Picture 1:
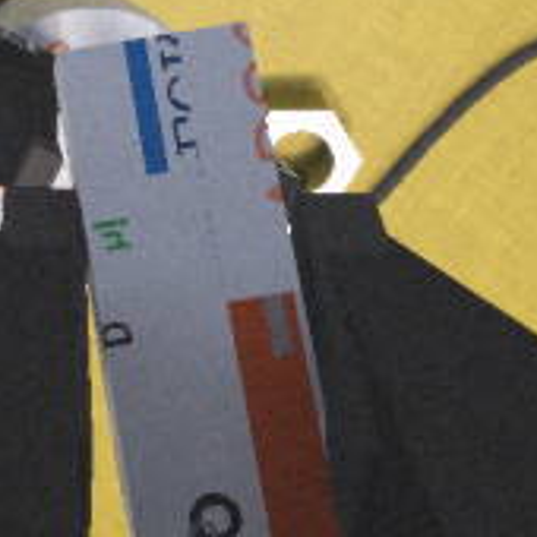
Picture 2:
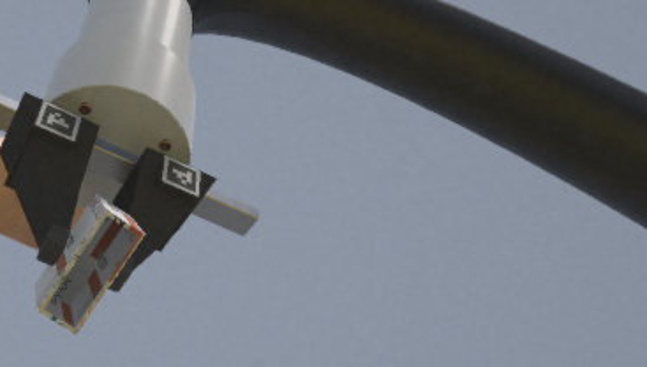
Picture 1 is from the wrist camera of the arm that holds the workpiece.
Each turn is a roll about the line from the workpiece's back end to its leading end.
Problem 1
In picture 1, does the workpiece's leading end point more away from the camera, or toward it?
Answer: Away
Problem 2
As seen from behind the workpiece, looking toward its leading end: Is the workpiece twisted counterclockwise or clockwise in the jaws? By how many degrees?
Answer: Counterclockwise, 10°
